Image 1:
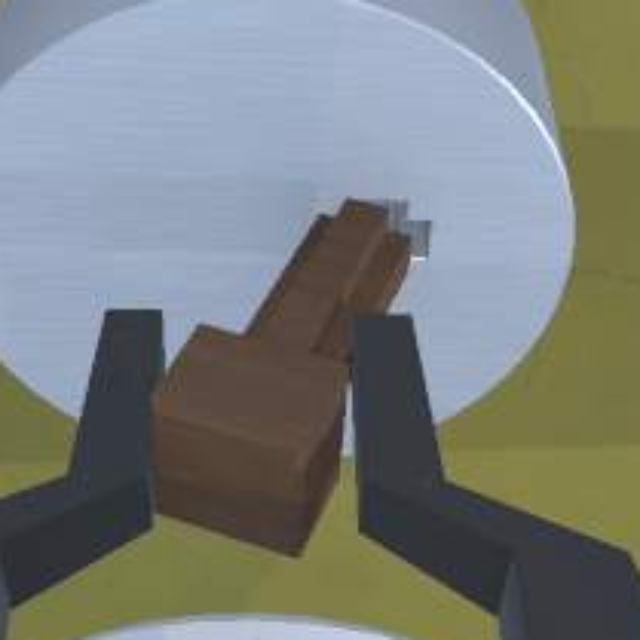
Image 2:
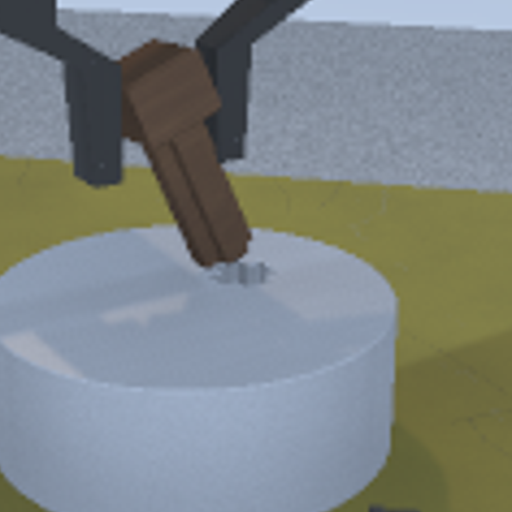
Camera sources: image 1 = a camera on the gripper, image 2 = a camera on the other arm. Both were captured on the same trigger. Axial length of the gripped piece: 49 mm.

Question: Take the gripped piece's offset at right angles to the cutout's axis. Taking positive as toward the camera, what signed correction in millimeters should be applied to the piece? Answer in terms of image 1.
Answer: -3.7 mm
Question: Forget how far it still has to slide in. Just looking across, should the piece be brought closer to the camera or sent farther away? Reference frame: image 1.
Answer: farther away
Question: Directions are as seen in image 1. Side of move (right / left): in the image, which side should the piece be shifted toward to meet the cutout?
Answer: Right
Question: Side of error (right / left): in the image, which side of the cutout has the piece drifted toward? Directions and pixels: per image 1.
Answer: Left
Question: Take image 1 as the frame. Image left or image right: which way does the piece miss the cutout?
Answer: Image left
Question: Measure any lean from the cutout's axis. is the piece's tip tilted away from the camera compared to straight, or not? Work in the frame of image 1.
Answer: yes
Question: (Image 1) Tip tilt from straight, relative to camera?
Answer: 7.7° away from the camera.
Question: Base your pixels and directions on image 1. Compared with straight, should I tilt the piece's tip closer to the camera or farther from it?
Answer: Closer to the camera.
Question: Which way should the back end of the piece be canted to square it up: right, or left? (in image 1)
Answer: It should be canted right.
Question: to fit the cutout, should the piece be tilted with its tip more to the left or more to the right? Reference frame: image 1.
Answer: left
